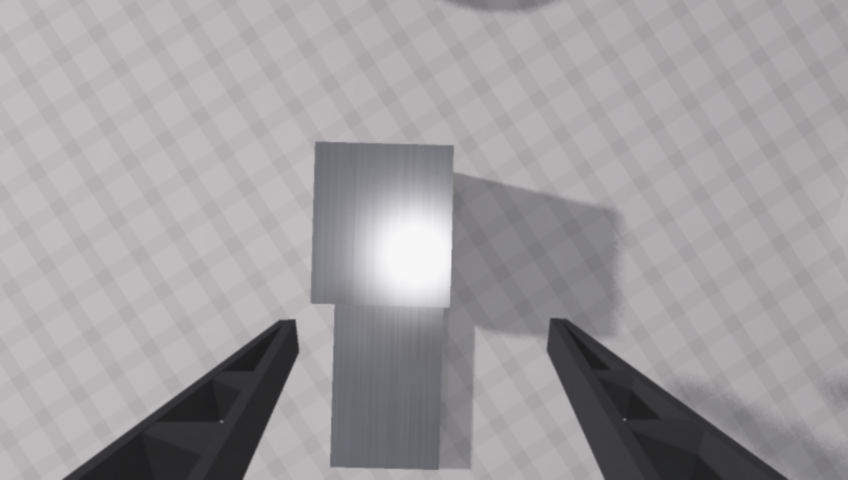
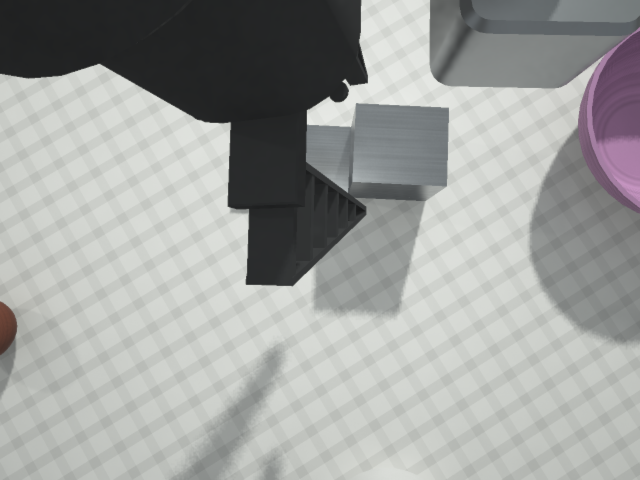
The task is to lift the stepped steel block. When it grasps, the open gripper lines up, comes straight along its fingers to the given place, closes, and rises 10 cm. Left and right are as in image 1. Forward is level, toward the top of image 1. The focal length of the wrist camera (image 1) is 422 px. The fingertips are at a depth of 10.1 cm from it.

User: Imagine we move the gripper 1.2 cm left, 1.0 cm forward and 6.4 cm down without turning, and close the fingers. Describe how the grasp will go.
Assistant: It's held firmly, and lifts cleanly.

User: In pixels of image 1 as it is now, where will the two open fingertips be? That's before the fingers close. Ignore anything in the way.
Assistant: (315, 273) and (469, 272)

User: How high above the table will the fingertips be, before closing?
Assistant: 2.5 cm
